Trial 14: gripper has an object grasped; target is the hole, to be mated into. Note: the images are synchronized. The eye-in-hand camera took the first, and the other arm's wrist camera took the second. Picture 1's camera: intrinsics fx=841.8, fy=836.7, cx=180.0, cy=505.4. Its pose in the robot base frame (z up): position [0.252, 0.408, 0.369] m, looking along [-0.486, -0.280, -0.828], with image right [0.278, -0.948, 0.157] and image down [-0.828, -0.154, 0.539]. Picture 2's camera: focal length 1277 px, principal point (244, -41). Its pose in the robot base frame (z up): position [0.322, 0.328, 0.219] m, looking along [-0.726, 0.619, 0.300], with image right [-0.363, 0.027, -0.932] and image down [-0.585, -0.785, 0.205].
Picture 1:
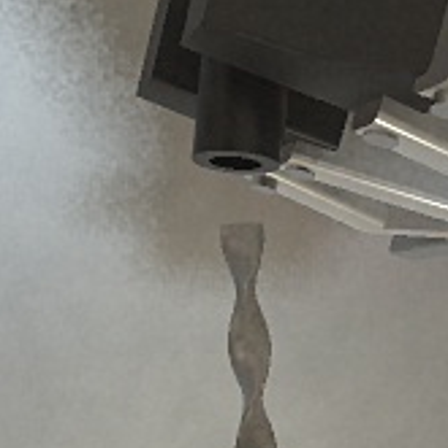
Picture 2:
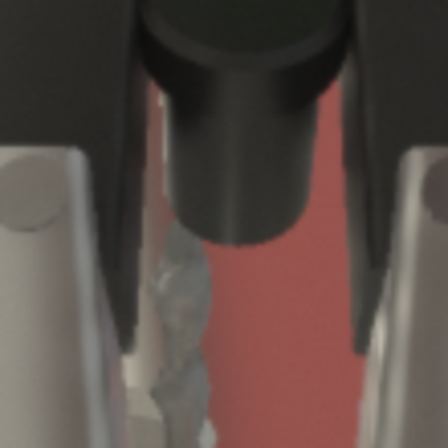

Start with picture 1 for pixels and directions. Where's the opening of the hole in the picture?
(235, 163)
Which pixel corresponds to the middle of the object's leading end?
(241, 223)
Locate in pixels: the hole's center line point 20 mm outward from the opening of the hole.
(219, 318)
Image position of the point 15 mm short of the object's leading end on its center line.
(249, 343)
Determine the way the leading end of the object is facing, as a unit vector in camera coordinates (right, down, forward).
[-0.08, -0.98, -0.20]
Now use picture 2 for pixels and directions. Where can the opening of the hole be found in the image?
(237, 183)
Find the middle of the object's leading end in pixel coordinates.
(179, 239)
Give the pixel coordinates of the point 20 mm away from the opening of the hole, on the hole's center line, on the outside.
(233, 308)
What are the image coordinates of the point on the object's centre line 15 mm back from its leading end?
(179, 352)
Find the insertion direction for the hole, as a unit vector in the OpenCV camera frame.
[0.02, -0.70, -0.72]
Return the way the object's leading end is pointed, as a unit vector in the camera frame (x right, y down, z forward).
[0.03, -0.82, -0.58]
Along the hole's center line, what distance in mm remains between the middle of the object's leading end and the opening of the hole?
8.3 mm
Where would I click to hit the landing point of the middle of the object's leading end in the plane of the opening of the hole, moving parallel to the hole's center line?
(178, 183)
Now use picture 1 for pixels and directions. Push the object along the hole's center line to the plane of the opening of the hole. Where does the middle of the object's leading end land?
(248, 155)
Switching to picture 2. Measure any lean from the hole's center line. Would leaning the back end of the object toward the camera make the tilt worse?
Yes
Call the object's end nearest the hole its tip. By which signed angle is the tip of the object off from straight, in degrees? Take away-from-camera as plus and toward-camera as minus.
+11°
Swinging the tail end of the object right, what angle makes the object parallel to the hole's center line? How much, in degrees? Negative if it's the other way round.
1
